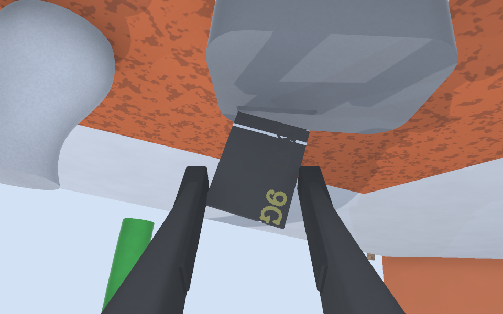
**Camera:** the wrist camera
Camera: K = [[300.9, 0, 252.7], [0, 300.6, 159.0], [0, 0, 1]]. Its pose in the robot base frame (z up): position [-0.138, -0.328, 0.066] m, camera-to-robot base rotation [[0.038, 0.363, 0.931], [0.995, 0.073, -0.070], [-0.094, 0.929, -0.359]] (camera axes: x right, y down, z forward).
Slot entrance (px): [276, 111]
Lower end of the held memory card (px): [273, 122]
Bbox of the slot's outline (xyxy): [237, 106, 316, 116]
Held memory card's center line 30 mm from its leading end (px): [245, 209]
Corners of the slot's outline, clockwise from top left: [237, 106], [316, 111], [315, 116], [238, 111]
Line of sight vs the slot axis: 60°
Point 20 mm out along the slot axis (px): [272, 169]
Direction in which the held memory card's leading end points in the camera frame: [0.29, -0.89, 0.35]
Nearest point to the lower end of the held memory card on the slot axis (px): [275, 119]
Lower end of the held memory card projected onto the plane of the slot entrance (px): [274, 113]
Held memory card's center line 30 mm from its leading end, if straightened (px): [266, 214]
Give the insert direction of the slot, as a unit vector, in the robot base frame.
[0.00, 0.00, -1.00]
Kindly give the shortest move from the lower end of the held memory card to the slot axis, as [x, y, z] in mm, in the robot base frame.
[-1.7, 0.7, 0.0]
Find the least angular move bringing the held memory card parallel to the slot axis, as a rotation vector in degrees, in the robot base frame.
[-12, 1, 0]
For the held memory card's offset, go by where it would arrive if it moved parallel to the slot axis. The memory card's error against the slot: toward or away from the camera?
Away
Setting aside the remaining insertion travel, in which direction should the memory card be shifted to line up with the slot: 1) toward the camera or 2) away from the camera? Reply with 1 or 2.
1
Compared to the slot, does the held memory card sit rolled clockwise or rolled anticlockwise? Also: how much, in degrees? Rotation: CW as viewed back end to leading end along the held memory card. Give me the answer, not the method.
Clockwise, 2°
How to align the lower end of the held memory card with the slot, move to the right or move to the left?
Right
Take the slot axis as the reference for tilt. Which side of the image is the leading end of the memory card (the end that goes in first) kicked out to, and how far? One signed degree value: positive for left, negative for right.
-12°
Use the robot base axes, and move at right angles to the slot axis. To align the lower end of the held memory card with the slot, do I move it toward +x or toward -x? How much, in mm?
-x, 1.7 mm
